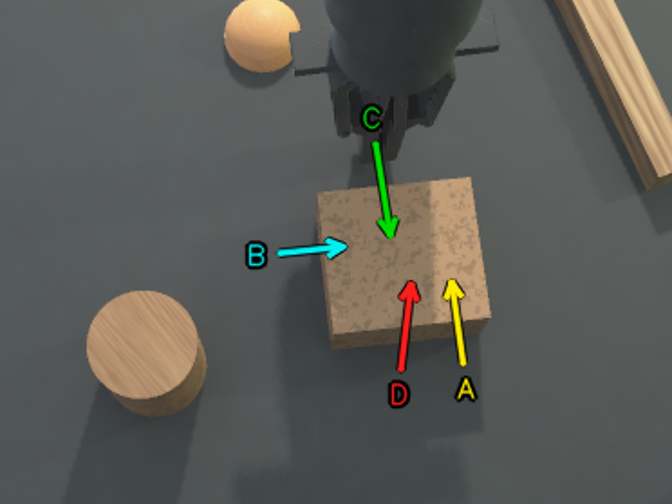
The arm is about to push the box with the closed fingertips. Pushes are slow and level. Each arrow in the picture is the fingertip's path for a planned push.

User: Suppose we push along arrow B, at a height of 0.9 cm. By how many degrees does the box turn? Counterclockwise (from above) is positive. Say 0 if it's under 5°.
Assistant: -6
